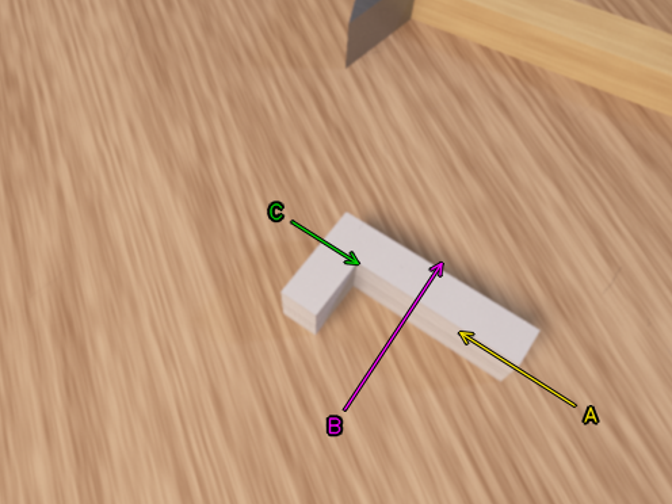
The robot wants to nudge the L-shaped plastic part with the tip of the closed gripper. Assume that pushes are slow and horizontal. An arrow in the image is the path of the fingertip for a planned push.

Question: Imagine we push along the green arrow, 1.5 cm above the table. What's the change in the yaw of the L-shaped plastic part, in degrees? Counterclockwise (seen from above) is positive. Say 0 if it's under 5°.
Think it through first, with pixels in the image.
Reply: The push goes from (292, 221) to (357, 263).
In the image, it goes mostly right.
The center of mass is at (397, 293).
The push's line passes through the center of mass.
Pushing right, through the center of mass, slides it with almost no turn.
Answer: 0
